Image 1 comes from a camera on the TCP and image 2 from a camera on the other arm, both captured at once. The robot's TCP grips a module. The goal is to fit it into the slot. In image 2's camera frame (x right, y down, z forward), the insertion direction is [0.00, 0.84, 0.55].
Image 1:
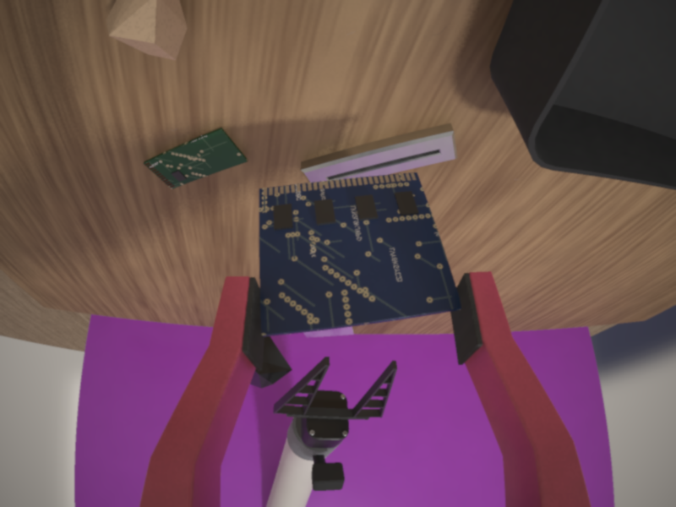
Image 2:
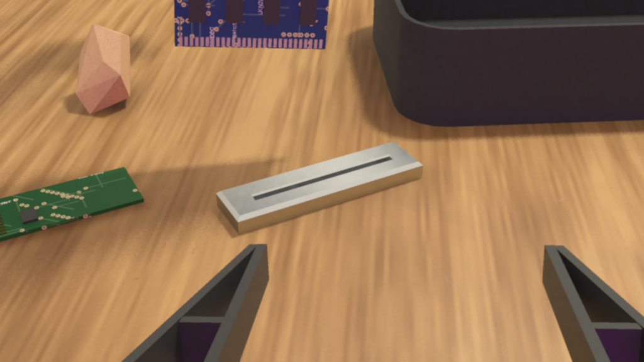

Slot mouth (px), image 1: [382, 165]
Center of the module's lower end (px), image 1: [339, 180]
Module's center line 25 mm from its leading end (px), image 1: [349, 236]
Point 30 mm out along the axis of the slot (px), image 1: [389, 213]
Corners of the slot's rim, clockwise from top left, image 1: [326, 177], [439, 149], [440, 153], [328, 181]
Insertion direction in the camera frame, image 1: [-0.04, -0.87, 0.49]
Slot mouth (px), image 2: [325, 176]
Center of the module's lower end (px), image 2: [251, 47]
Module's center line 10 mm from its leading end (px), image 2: [252, 22]
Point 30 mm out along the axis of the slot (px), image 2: [325, 106]
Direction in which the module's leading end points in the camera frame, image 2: [-0.08, 0.88, 0.47]
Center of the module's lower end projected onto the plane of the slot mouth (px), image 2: [255, 134]
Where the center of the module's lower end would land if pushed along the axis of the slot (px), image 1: [335, 111]
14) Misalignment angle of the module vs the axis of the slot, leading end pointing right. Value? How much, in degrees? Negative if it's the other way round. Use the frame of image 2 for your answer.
-5
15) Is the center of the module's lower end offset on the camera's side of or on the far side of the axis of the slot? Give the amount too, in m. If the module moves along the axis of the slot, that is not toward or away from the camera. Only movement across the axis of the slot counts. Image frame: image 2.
0.0332 m to the far side
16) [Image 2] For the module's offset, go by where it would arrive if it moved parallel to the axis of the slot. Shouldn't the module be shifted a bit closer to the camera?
Yes
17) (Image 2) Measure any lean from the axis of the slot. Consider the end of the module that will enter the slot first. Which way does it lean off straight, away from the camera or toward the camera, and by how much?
Toward the camera, 5°
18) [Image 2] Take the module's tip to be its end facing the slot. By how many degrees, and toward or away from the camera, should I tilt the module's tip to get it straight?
5 degrees, away from the camera.
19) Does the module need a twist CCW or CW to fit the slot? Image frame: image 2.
It needs a 19° twist CCW.
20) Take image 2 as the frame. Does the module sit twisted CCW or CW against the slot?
It sits twisted 19° CW.
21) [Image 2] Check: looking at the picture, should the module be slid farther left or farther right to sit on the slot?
Farther right
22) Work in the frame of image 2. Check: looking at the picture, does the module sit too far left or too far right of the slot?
Too far left
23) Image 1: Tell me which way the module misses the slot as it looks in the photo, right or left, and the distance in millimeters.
Left, 18.9 millimeters
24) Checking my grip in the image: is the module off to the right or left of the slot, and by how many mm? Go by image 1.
Left, 18.9 mm
